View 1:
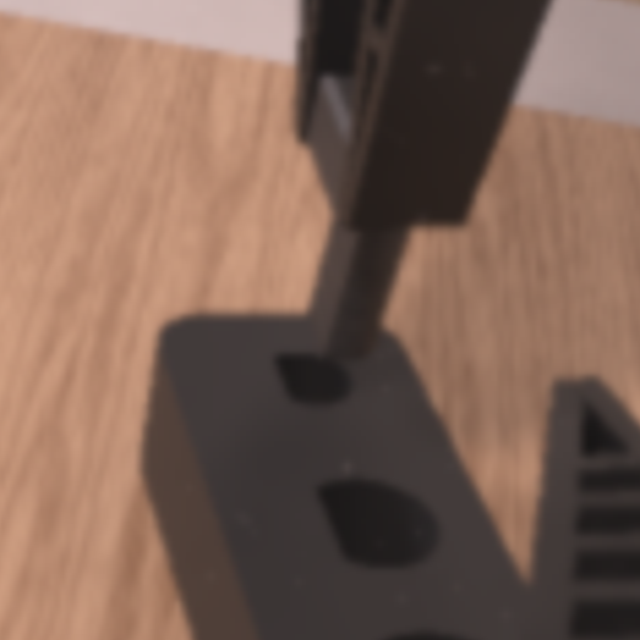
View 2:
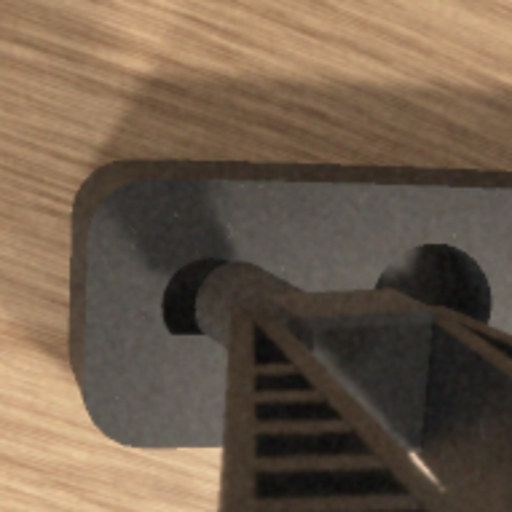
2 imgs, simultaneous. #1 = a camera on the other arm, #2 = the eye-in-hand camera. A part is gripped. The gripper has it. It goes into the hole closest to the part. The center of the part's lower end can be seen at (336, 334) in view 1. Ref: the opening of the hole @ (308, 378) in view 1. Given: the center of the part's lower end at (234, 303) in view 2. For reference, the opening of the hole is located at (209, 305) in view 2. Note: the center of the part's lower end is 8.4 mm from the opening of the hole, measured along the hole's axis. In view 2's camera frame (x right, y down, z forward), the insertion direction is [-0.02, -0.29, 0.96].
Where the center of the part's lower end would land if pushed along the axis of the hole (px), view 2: (221, 290)

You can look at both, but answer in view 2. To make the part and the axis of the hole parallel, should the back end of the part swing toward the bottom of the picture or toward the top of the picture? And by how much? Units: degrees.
Up, 1°

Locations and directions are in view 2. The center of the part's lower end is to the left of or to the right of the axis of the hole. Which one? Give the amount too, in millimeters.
Right, 2 mm
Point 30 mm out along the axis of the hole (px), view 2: (257, 363)
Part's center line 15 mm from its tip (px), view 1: (360, 253)
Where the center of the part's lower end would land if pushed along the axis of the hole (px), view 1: (325, 385)

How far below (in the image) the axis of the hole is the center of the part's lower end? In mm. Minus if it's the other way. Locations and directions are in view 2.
-2

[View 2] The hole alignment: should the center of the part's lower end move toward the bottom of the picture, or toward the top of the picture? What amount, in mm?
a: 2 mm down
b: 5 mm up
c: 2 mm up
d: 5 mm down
a
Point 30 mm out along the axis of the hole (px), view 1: (347, 190)

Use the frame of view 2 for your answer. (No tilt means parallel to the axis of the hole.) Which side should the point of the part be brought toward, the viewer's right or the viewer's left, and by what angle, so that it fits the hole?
The viewer's right, 11°

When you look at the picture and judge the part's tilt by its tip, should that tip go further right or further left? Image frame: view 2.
The tip should go further right.
